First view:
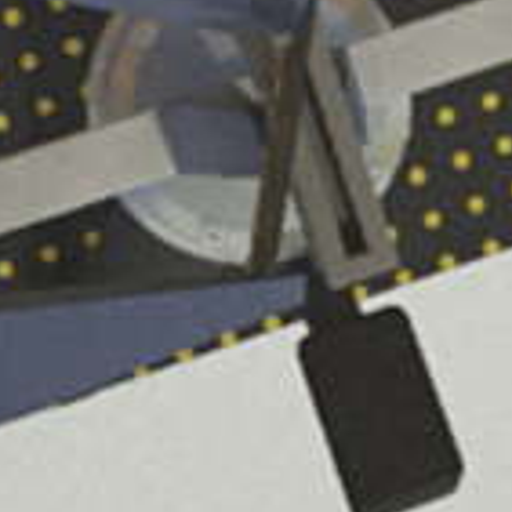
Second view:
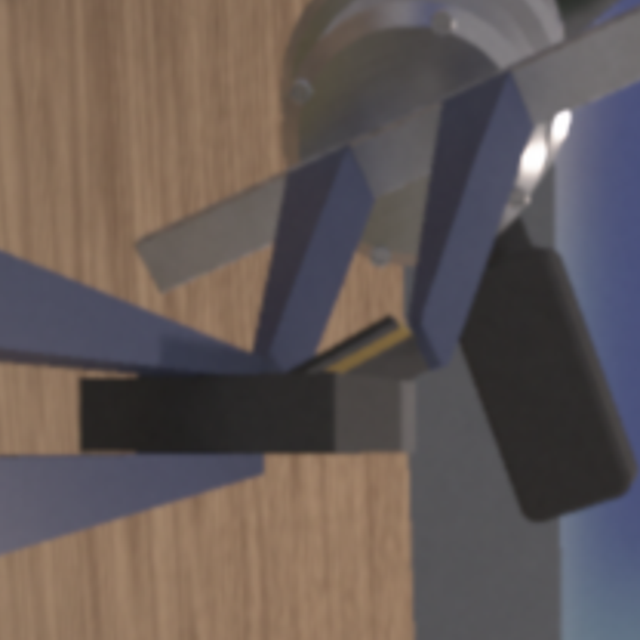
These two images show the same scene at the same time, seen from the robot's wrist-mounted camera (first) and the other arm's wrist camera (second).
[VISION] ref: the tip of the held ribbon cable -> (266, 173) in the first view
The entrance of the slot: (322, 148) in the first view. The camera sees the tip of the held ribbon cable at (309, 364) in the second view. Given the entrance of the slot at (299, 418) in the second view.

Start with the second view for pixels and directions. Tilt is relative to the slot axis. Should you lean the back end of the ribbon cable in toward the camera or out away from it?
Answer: toward

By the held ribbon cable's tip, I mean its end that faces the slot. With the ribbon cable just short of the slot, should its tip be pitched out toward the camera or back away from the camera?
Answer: Back away from the camera

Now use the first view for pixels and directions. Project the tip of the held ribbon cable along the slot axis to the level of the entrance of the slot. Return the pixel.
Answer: (265, 172)

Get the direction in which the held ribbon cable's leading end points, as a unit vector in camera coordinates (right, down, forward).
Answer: [-0.16, 0.12, 0.98]

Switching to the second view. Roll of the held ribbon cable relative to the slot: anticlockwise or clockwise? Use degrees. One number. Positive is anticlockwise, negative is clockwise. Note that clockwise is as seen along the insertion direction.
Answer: -28

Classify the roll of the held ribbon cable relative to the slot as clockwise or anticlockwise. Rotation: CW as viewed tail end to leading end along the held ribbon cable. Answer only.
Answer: clockwise

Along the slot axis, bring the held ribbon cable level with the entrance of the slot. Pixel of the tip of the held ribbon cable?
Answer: (302, 363)

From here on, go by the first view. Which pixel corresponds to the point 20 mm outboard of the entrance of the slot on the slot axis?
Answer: (340, 158)

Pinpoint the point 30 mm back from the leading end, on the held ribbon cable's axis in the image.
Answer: (287, 141)

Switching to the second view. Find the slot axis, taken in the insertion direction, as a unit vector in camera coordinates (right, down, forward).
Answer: [-0.40, 0.00, -0.92]

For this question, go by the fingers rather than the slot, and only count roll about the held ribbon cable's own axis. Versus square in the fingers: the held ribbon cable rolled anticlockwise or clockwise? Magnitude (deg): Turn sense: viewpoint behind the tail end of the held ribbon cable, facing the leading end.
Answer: clockwise, 8°

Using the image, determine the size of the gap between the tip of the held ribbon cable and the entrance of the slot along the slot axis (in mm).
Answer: 2 mm

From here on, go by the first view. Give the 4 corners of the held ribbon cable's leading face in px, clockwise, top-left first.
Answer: (277, 67), (288, 69), (255, 282), (243, 280)

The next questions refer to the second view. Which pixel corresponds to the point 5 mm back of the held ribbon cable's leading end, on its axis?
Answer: (320, 369)

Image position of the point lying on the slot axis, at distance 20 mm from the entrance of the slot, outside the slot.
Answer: (362, 421)

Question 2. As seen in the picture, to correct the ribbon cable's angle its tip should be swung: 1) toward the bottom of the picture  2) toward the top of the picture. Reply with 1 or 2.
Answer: 1

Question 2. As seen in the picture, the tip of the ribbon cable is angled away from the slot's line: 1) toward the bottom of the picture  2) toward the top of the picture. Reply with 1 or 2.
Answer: 2
